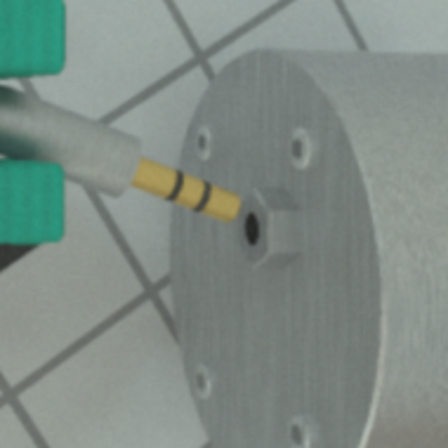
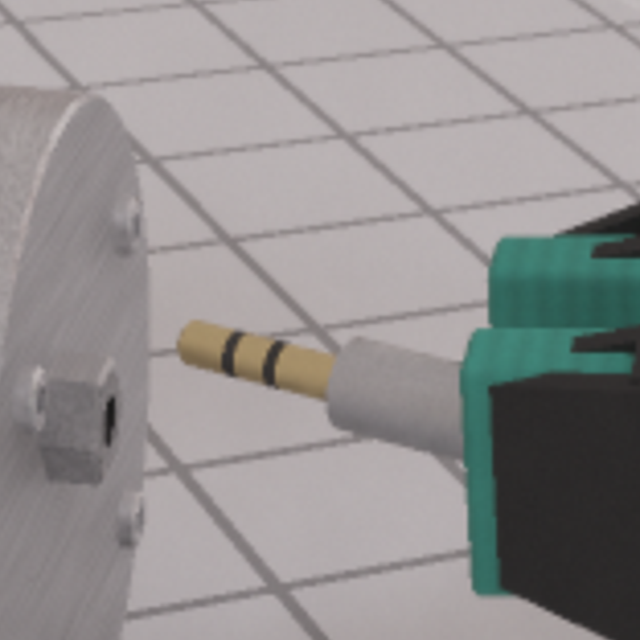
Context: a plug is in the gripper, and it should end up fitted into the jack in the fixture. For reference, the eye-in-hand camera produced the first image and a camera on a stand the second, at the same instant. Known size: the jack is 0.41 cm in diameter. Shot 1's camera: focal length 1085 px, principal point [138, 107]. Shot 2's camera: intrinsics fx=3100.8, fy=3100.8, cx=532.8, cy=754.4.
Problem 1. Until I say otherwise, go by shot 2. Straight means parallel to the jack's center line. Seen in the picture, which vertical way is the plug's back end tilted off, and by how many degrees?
Down, 8°
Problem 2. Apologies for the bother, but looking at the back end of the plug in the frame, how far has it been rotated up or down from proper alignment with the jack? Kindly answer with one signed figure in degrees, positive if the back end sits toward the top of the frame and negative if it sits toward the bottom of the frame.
-8°
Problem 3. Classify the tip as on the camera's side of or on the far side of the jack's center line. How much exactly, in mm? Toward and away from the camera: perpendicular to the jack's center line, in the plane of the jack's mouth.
Camera's side, 6.9 mm
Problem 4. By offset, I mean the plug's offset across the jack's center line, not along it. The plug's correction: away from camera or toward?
Away from the camera.
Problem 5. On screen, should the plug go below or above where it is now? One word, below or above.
below
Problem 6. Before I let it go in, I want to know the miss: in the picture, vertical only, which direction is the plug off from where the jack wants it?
Up
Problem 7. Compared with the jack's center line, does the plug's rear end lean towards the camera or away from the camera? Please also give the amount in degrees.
Towards, 19°
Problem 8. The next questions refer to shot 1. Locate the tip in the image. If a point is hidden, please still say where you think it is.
[235, 209]
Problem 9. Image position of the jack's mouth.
[252, 229]
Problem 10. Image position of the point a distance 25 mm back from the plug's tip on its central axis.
[33, 131]
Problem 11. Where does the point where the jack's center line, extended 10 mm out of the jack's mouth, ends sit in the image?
[176, 231]
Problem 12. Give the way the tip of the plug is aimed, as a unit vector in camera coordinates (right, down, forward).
[0.87, 0.36, 0.34]
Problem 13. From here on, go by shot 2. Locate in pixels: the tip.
[185, 340]
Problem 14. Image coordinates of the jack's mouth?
[109, 421]
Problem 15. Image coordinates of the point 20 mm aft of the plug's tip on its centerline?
[421, 402]
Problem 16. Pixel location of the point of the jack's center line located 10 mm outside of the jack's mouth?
[236, 433]
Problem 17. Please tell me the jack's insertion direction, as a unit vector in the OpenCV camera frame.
[-0.99, -0.10, 0.06]
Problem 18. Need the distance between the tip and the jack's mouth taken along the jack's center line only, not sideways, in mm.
6.7 mm
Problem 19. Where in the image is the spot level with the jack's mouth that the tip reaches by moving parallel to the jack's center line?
[97, 332]
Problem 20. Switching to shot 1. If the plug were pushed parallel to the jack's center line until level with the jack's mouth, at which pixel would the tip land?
[287, 207]
